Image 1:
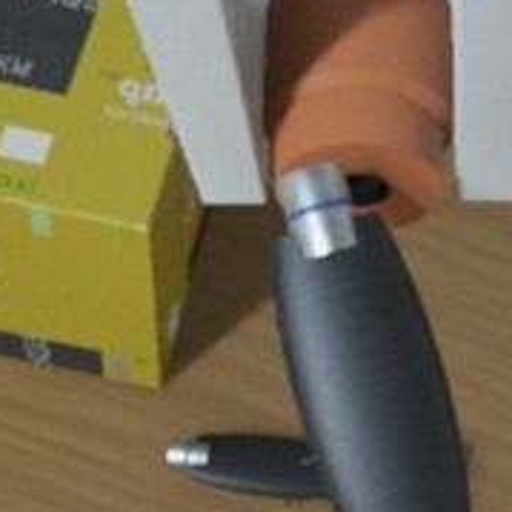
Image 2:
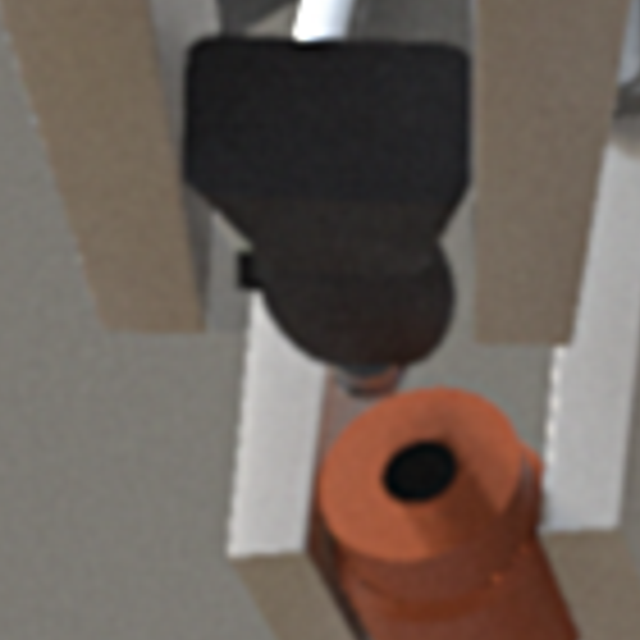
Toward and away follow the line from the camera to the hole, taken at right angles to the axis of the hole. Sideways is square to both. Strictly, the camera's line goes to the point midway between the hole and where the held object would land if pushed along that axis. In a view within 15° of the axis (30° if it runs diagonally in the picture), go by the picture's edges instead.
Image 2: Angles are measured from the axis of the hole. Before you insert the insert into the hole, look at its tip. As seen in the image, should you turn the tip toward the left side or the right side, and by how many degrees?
The right side, 4 degrees

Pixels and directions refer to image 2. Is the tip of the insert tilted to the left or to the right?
The tip is tilted to the left.

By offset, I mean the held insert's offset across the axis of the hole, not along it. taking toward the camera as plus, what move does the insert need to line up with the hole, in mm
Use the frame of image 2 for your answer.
+10.6 mm

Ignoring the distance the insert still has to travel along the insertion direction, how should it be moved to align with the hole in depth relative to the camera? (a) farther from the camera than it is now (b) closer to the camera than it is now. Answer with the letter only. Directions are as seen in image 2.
b

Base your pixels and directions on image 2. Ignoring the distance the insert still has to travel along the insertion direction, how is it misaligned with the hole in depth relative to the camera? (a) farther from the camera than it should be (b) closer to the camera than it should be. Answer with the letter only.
a

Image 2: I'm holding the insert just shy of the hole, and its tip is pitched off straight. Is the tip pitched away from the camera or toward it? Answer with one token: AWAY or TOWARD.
AWAY

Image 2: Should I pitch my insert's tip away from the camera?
No.
